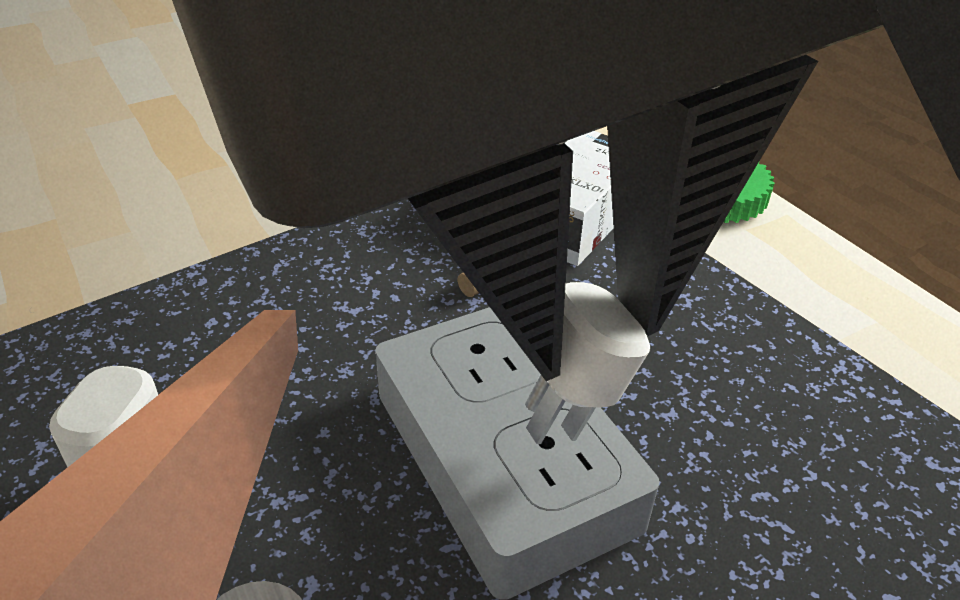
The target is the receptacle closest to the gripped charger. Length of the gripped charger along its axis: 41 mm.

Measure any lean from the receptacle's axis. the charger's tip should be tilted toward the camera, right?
no
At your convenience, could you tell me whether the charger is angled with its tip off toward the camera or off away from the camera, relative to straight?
Toward
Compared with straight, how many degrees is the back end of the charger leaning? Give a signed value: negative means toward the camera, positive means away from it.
+12°
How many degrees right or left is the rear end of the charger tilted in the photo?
19° right.
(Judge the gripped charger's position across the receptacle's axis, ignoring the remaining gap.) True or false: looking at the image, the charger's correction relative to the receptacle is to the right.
True
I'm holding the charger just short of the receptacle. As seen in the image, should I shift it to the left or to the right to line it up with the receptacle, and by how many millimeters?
To the right, 5 mm
